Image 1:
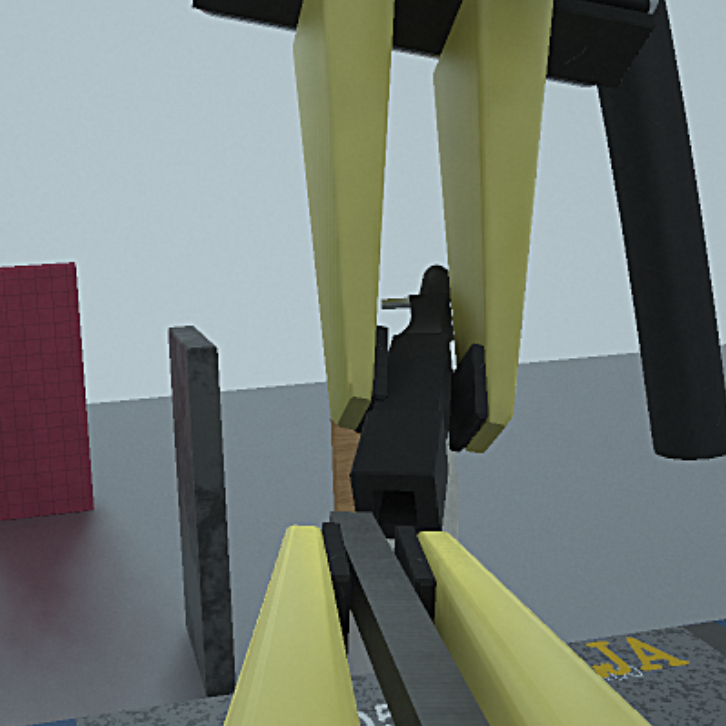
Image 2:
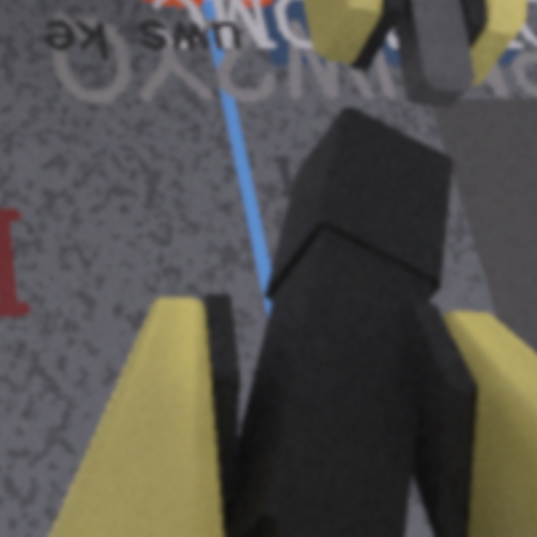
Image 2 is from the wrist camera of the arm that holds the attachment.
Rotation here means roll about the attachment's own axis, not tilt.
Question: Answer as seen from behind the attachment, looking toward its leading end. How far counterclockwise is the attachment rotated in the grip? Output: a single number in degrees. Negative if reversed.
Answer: -21.9
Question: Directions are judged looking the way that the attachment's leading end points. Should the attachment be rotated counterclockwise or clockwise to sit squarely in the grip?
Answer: Counterclockwise
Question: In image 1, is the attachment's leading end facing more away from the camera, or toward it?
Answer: Toward
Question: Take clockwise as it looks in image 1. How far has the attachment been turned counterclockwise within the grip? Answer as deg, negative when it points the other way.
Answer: 21.9
